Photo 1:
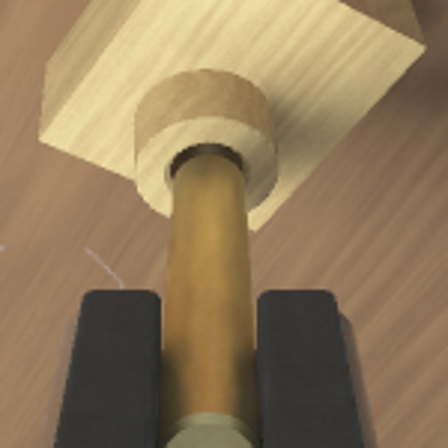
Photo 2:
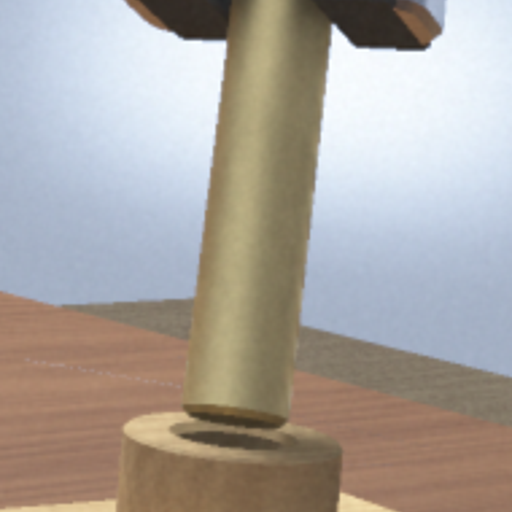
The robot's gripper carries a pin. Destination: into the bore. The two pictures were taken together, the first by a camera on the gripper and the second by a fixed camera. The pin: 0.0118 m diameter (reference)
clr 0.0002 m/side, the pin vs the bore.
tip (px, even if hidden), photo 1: [209, 185]
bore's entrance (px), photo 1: [207, 174]
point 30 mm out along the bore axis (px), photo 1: [218, 325]
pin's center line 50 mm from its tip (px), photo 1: [209, 383]
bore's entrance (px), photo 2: [233, 435]
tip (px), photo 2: [234, 421]
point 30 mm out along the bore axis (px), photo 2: [256, 158]
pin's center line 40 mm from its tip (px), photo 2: [276, 63]
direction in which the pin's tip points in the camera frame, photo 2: [-0.14, 0.93, -0.33]
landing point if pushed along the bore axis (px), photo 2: [232, 436]
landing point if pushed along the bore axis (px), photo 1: [208, 177]

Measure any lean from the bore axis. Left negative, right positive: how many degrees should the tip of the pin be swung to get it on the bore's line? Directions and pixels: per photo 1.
-2.1°

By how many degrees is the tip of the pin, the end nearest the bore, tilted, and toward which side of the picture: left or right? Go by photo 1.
2.1° to the right

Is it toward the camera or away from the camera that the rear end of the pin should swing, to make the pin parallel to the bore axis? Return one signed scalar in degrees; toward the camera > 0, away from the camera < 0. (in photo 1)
-17.4

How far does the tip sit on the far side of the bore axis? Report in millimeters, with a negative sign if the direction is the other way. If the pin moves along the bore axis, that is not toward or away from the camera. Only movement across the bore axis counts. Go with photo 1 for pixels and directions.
1

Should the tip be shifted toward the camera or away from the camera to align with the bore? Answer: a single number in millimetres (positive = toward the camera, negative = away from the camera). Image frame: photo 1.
1
